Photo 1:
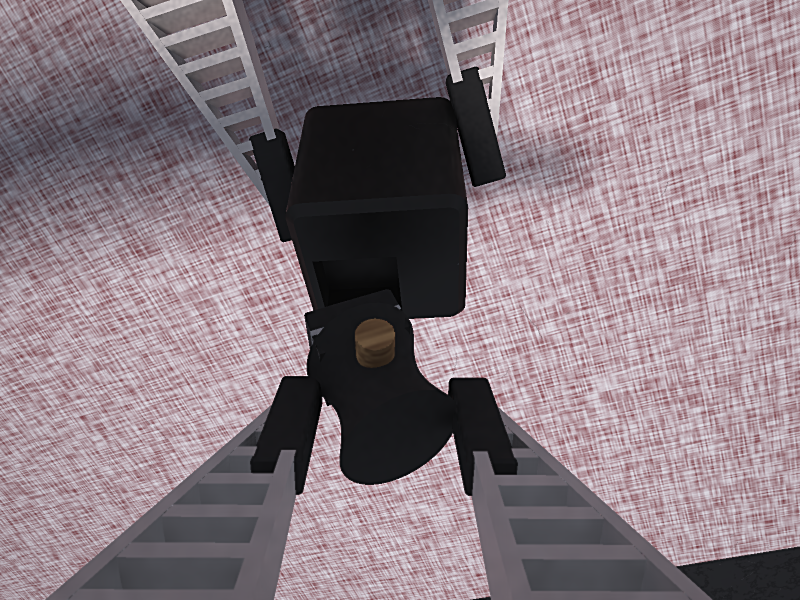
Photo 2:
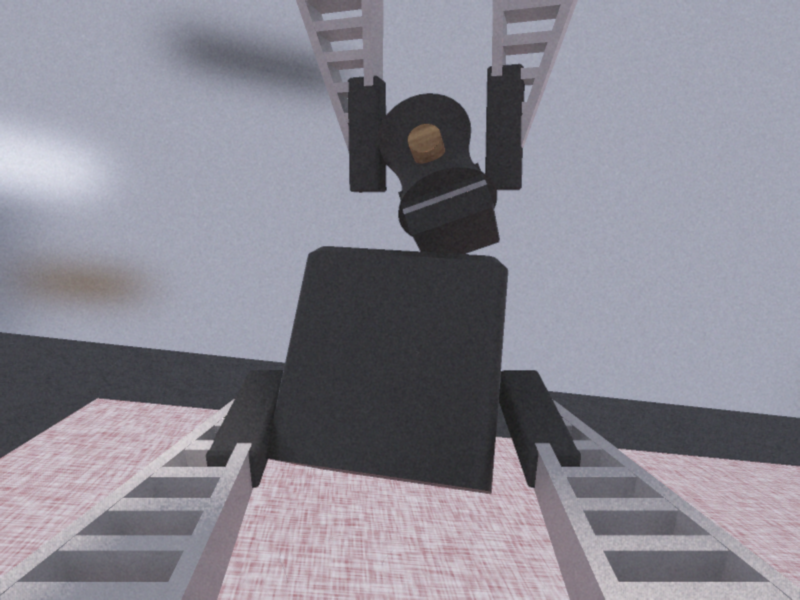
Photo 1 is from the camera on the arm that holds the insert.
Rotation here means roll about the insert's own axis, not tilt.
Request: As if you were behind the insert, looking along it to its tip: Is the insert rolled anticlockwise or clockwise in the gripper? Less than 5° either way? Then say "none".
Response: none
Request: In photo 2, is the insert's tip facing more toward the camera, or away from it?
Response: toward
